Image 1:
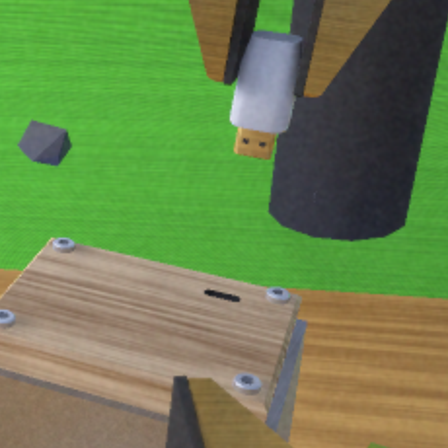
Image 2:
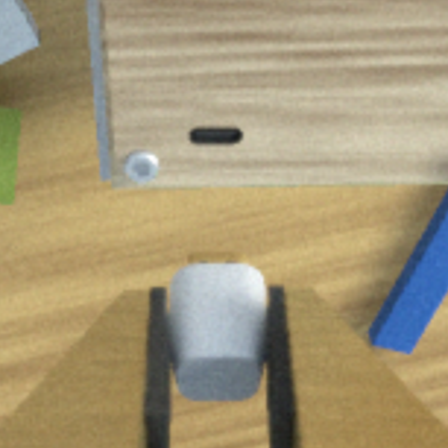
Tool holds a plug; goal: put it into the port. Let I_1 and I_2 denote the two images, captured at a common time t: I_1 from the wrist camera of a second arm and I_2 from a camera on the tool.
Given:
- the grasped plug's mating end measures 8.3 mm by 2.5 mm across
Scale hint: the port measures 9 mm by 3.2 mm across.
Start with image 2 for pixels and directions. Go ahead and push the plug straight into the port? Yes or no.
Yes. It's lined up and straight, so push it straight in.

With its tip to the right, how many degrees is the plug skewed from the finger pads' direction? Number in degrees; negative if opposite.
0

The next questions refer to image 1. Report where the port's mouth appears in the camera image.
[222, 295]

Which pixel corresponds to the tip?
[252, 155]

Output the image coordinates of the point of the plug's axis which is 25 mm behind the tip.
[276, 40]

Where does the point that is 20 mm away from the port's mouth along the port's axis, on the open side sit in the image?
[238, 220]

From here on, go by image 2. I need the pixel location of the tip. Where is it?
[217, 258]

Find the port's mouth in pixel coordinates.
[215, 135]

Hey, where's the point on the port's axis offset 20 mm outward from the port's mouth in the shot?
[216, 199]

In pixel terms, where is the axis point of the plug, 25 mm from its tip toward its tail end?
[218, 375]

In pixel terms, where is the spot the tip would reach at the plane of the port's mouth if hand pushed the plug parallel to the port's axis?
[215, 135]

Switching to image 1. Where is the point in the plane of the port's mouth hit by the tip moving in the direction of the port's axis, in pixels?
[222, 295]
